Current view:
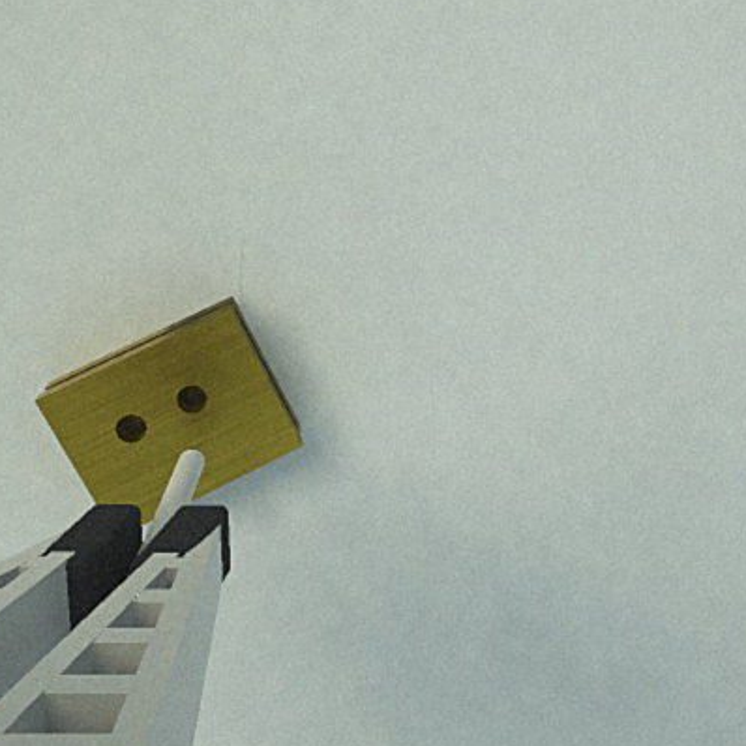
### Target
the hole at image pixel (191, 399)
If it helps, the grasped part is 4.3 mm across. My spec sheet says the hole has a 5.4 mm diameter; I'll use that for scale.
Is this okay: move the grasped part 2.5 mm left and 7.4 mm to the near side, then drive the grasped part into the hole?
Not yet. Swing the grasped part's back end 4 degrees right and 6 degrees to the near side, pivoting on its tip. Then make that move, and guide it straight in.
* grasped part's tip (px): (192, 460)
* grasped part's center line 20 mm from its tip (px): (170, 514)
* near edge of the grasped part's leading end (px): (194, 449)
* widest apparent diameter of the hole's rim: 31 px
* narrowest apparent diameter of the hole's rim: 28 px
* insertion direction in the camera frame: [-0.23, -0.17, 0.96]
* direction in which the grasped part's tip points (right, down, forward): [-0.13, -0.26, 0.96]
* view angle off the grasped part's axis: 26 degrees
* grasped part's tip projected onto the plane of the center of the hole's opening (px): (196, 440)
